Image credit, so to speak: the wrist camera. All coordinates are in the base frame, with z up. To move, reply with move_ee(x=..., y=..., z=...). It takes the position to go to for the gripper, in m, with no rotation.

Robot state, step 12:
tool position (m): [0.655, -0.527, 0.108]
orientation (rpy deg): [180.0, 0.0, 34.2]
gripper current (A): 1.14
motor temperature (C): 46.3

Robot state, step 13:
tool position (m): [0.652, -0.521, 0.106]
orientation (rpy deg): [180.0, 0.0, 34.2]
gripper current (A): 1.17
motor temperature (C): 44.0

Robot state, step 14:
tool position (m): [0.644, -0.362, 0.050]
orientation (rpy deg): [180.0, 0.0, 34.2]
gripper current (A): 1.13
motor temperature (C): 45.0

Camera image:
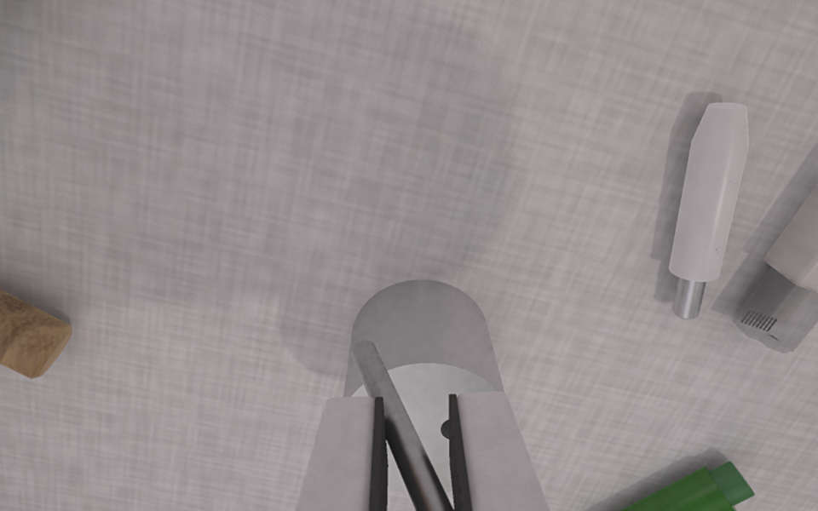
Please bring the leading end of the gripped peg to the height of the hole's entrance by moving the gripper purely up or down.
move_ee(x=0.644, y=-0.362, z=0.048)

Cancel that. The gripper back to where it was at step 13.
move_ee(x=0.652, y=-0.521, z=0.106)
